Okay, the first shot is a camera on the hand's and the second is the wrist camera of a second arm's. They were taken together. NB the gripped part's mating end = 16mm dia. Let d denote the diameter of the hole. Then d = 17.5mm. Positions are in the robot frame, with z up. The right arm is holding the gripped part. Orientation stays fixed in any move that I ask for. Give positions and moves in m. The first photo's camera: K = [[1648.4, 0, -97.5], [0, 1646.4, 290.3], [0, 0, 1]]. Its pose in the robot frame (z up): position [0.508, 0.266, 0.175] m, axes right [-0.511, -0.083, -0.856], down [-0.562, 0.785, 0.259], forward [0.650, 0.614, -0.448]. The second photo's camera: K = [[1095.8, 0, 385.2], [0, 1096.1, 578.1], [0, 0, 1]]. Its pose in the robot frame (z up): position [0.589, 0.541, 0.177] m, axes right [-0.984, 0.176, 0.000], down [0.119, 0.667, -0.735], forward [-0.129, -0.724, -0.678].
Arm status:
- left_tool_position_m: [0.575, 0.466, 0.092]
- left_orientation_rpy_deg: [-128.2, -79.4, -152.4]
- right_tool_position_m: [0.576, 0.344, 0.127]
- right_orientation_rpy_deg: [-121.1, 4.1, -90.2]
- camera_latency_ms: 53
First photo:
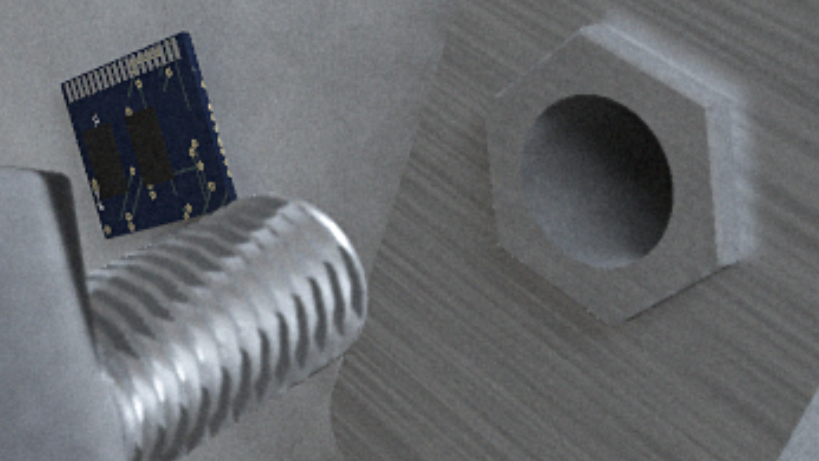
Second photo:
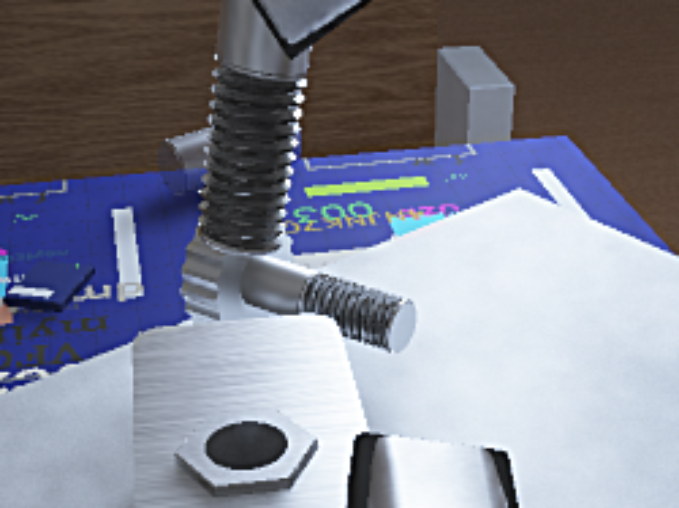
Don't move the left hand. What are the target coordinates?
[0.575, 0.466, 0.092]
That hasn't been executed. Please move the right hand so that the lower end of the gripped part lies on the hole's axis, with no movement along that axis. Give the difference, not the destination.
[0.003, 0.004, 0.000]
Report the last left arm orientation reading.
[-128.2, -79.4, -152.4]
